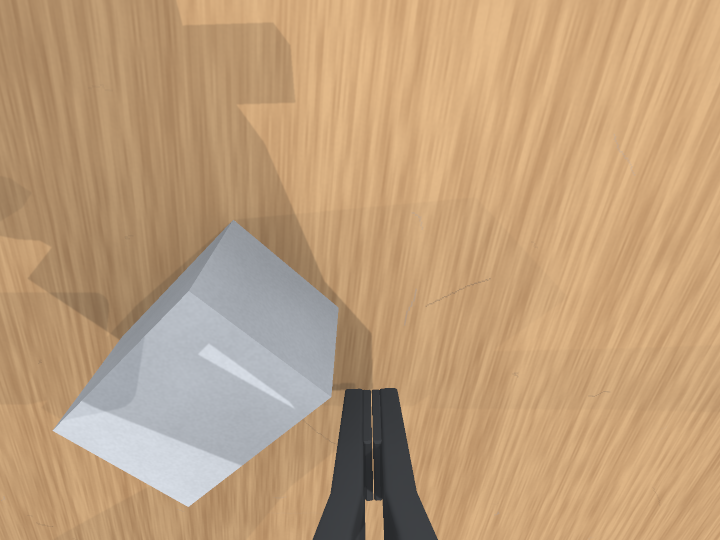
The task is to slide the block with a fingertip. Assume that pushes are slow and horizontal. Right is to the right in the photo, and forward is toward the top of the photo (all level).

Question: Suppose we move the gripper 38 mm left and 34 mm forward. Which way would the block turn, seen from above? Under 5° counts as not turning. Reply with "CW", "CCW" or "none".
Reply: CCW

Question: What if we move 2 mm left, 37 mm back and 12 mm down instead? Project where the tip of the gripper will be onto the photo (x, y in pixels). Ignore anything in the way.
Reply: (362, 474)

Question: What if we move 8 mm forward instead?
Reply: (372, 395)
